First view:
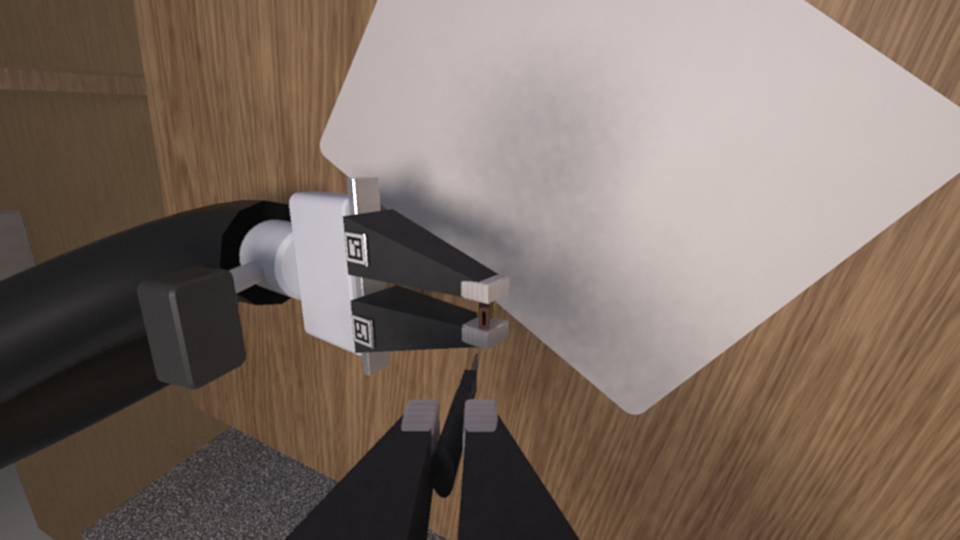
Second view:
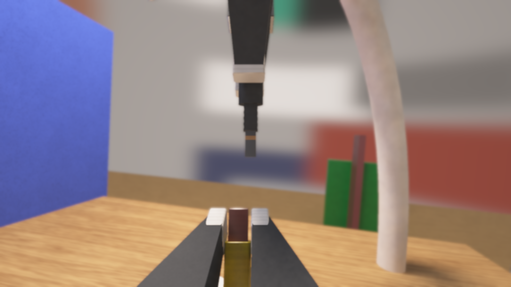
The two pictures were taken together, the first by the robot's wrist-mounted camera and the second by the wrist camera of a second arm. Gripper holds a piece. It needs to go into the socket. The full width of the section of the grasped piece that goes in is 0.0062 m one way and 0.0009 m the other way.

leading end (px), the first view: (476, 360)
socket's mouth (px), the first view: (483, 318)
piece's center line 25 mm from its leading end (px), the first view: (465, 396)
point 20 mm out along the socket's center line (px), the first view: (481, 337)
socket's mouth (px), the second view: (238, 208)
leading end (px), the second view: (250, 156)
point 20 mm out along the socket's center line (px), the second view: (239, 170)
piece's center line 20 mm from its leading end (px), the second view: (250, 122)
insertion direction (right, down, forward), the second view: [0.00, 0.96, -0.29]
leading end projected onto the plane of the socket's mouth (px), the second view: (250, 208)
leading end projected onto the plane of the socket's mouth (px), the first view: (480, 331)
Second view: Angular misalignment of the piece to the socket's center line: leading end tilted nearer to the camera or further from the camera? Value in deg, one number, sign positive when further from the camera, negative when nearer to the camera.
4.3
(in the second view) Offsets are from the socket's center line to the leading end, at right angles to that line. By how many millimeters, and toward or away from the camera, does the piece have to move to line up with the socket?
1.6 mm away from the camera.
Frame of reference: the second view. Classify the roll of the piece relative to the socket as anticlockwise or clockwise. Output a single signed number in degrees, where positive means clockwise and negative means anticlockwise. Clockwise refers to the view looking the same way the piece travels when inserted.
0.0
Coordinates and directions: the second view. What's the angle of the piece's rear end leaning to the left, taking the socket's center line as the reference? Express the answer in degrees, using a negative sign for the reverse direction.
0.2
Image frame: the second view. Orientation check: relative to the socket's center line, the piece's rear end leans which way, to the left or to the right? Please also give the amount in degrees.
0.2° left
